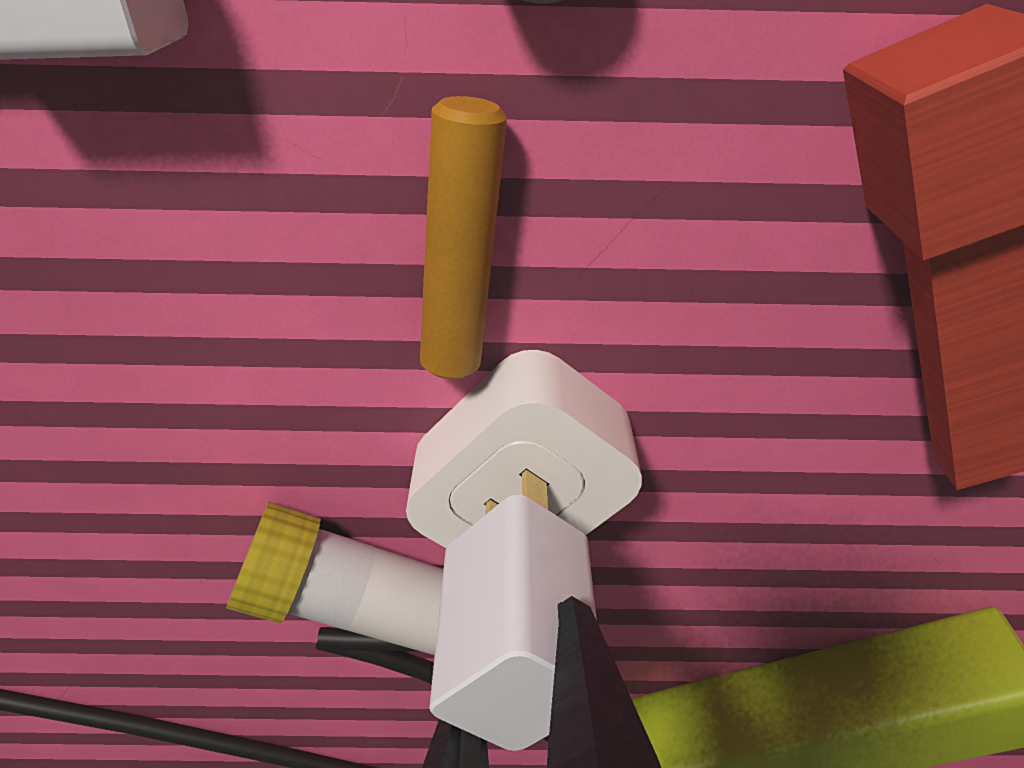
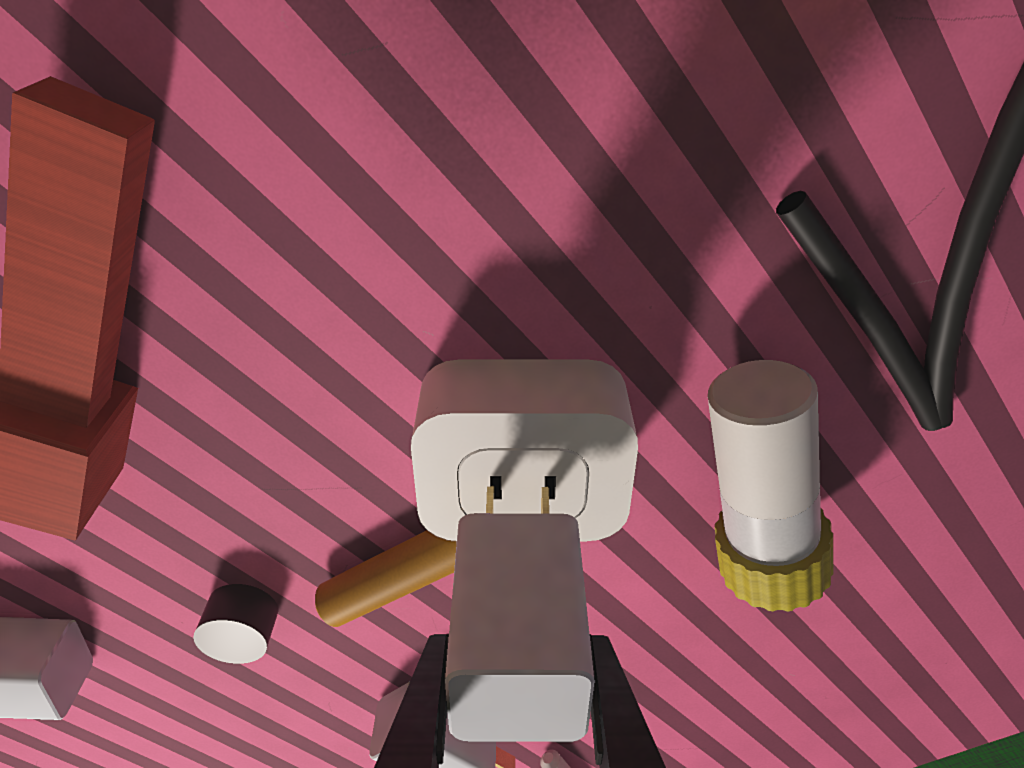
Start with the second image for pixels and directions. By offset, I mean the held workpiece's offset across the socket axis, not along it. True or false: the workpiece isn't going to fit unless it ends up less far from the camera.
True
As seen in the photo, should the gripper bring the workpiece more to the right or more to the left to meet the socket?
It should bring it more to the right.
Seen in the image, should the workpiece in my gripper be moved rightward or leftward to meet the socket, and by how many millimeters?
Rightward, 1.3 mm
